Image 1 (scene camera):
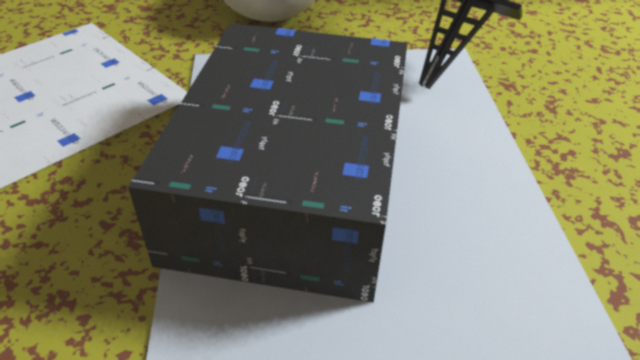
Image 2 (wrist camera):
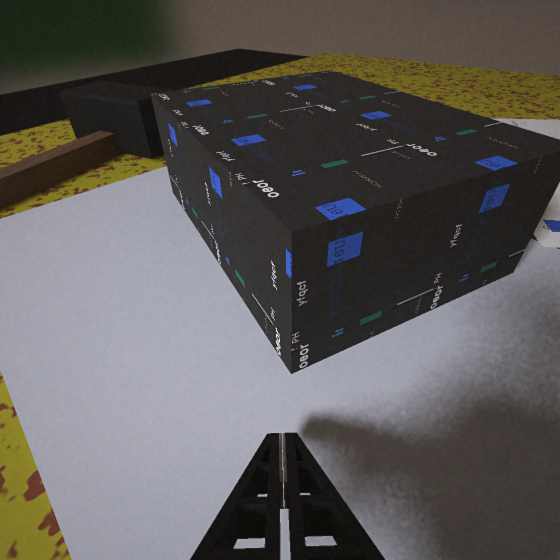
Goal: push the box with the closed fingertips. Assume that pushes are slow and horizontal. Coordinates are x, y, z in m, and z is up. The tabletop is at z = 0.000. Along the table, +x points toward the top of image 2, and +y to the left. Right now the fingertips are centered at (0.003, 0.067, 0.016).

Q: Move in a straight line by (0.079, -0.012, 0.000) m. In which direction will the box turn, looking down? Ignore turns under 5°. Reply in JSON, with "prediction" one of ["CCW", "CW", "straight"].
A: {"prediction": "straight"}
